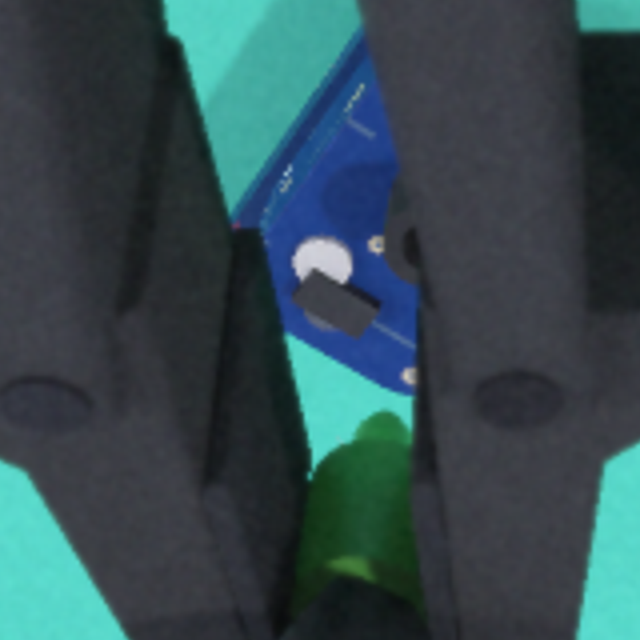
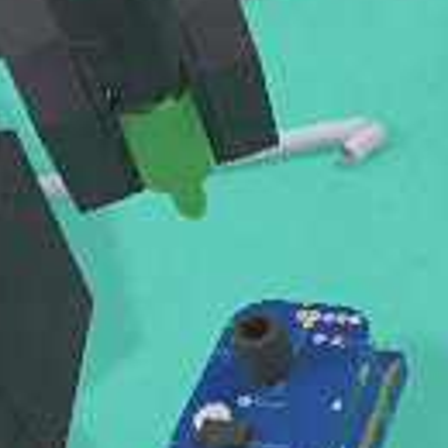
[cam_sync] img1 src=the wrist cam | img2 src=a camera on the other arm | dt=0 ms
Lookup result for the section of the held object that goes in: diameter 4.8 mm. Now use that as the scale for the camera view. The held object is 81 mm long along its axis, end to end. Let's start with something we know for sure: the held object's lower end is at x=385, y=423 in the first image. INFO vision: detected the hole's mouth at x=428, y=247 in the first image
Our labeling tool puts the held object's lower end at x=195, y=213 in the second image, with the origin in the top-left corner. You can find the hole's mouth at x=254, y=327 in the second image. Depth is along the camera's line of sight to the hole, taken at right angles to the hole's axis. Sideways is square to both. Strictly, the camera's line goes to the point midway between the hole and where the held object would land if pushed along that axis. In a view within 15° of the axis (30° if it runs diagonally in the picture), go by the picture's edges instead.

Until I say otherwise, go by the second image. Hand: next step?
Move the held object 1.9 mm right and 1.1 mm away from the camera. Then guide it straight in.
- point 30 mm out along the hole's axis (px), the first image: x=404, y=436
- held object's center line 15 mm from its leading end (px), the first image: x=371, y=544
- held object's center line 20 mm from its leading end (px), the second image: x=153, y=103
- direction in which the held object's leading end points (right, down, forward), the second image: [0.09, 0.67, 0.74]
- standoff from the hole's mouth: 26.9 mm
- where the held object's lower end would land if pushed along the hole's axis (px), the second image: x=245, y=336
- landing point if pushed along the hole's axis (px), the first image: x=409, y=257

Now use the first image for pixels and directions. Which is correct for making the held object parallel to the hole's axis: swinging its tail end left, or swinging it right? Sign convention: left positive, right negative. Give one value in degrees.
1
